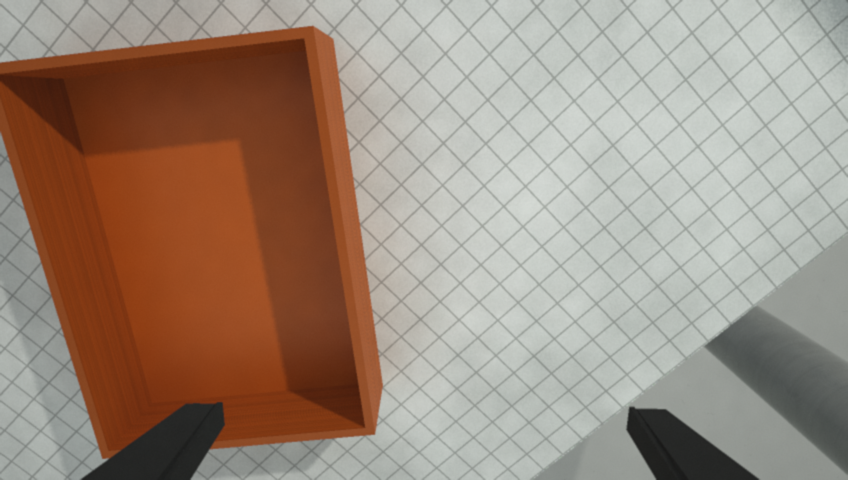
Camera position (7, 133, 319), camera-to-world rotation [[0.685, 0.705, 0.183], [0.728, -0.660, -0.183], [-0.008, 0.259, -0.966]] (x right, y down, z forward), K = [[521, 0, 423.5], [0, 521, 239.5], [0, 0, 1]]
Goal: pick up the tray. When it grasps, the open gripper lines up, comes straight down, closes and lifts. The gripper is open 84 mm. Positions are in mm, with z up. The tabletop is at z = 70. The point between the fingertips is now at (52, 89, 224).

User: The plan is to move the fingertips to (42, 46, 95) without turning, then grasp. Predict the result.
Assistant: It's held firmly, and lifts cleanly.
